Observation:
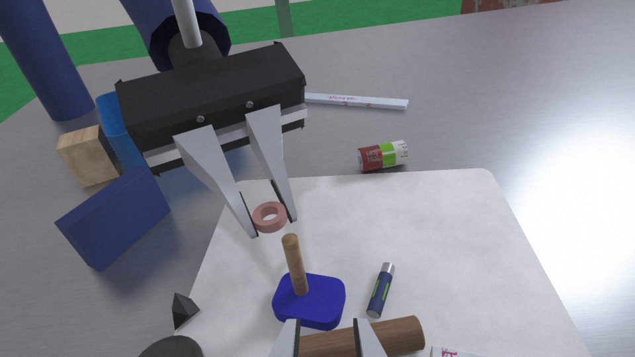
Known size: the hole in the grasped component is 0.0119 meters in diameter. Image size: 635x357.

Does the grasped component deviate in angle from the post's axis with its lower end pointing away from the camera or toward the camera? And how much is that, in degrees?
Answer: Away, 1 degree
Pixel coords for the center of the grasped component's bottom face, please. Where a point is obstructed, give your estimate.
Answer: x=271, y=221
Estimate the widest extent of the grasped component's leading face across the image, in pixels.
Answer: 34 px
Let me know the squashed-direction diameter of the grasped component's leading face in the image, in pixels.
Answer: 23 px
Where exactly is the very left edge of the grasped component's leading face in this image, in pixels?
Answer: x=255, y=225
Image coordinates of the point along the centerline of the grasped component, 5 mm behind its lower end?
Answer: x=269, y=215
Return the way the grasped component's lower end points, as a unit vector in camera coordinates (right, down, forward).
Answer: [0.15, 0.77, 0.62]
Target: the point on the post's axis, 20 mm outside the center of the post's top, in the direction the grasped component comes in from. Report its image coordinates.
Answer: x=284, y=217
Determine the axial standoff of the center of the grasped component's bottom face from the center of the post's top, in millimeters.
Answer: 21 mm
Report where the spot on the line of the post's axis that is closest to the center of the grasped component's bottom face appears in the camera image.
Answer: x=284, y=216
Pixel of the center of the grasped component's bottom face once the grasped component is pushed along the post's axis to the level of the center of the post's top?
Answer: x=277, y=244
